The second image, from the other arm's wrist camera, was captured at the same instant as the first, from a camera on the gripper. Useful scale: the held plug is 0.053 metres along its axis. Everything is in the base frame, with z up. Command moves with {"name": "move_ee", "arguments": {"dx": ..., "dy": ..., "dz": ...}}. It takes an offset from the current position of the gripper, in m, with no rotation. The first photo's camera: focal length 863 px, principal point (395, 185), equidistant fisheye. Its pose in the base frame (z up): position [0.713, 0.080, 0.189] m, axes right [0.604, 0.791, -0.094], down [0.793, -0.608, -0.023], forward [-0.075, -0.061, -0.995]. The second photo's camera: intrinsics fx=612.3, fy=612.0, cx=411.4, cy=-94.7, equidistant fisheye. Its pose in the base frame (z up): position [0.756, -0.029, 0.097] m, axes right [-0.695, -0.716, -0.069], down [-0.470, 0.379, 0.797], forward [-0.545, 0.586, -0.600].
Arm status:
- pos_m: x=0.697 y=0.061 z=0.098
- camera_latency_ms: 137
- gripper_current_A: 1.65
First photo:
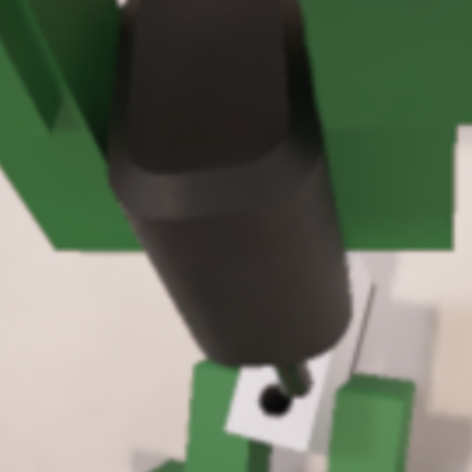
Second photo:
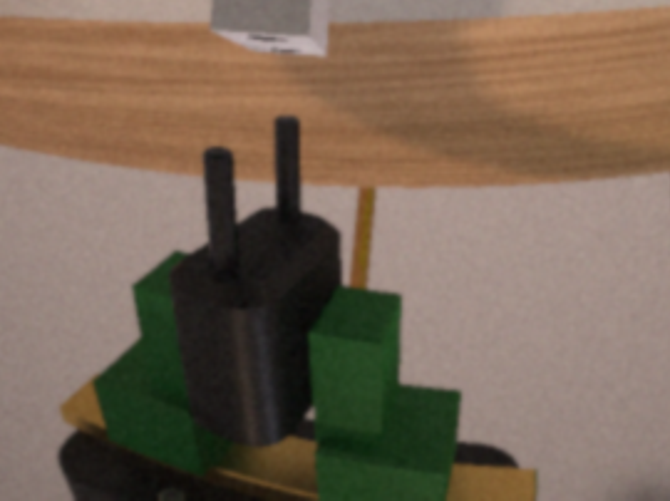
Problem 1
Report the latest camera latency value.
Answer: 137 ms
